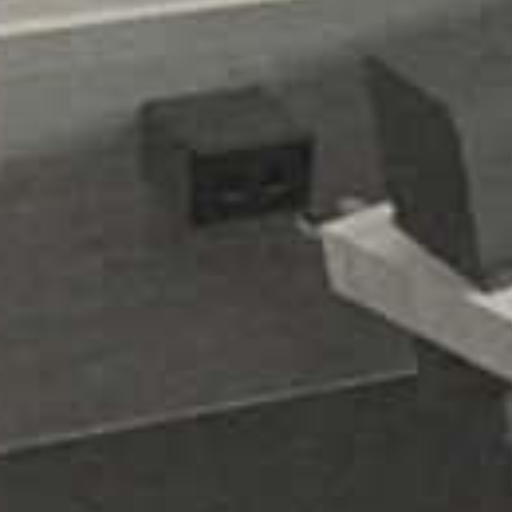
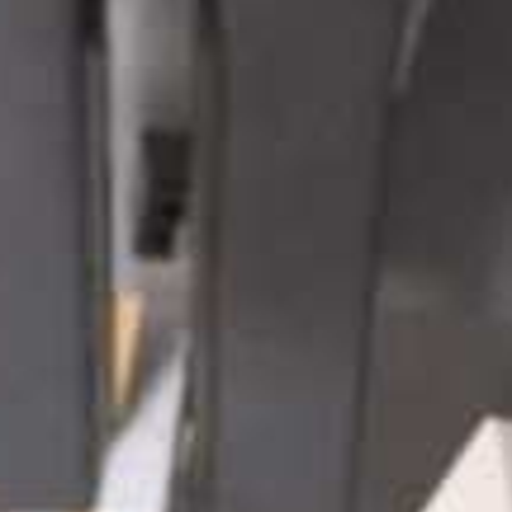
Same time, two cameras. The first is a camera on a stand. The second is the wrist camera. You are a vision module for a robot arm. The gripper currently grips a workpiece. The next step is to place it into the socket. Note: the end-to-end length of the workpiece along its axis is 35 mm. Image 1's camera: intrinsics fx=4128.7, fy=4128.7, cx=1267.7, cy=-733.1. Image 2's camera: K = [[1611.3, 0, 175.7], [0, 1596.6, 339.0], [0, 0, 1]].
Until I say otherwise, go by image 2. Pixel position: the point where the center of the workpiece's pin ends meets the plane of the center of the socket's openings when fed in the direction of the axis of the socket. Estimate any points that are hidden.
(179, 203)
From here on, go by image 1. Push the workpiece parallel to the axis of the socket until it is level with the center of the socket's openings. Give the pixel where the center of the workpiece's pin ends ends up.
(290, 182)
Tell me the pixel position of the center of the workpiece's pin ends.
(325, 214)
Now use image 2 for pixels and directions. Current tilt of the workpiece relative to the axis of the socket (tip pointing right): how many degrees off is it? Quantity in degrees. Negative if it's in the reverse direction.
9
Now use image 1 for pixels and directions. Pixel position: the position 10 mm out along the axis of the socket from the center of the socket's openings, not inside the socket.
(320, 241)
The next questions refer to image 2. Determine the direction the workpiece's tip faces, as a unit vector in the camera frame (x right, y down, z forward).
[0.09, -0.58, 0.81]
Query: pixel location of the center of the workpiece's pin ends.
(184, 240)
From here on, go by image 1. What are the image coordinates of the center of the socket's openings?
(254, 181)
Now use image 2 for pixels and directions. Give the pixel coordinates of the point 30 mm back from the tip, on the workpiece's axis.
(138, 506)
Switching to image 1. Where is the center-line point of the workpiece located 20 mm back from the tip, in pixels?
(466, 281)
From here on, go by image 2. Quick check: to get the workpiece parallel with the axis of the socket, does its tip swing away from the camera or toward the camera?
Toward
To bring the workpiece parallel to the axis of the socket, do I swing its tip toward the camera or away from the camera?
Toward
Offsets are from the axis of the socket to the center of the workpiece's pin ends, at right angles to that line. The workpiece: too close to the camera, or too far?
Too close
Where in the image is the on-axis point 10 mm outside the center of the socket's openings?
(178, 299)
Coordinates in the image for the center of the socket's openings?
(168, 225)
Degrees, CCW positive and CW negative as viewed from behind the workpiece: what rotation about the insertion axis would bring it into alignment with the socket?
-11°
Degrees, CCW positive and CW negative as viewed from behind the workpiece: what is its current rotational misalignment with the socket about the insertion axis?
11°
